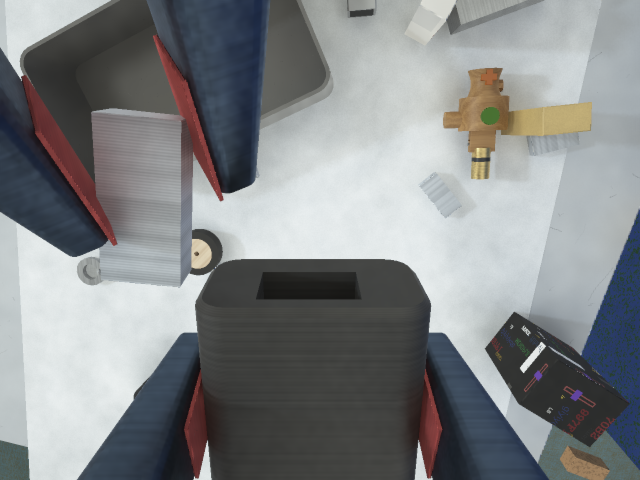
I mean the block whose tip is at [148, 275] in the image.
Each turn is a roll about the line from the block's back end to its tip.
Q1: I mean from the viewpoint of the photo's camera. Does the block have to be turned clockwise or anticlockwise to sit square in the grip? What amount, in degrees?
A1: 24° anticlockwise

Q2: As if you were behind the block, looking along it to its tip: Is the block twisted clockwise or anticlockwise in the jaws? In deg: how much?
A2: 24° clockwise

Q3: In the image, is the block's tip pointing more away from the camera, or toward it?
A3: away

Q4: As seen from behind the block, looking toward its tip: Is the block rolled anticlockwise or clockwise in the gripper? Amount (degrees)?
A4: 24° clockwise
